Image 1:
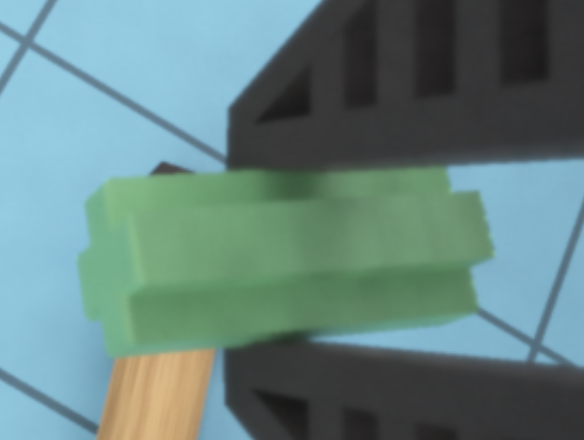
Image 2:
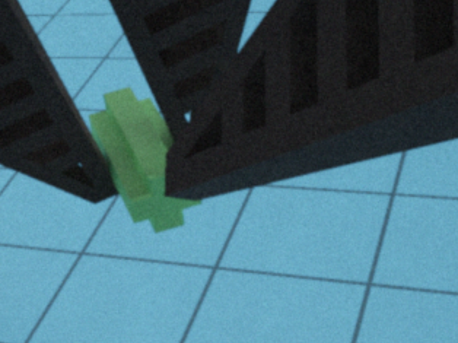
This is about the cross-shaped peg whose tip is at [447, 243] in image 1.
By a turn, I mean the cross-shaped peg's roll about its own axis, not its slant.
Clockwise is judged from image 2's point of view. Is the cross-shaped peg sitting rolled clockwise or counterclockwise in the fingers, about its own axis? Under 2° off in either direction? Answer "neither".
Clockwise

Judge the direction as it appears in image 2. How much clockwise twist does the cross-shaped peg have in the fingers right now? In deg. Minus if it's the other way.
14.7

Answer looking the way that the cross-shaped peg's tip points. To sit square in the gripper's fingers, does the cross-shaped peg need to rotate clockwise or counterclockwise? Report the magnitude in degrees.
Clockwise, 14.7°

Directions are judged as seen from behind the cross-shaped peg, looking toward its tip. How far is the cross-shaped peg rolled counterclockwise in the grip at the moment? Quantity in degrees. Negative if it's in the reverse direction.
14.7
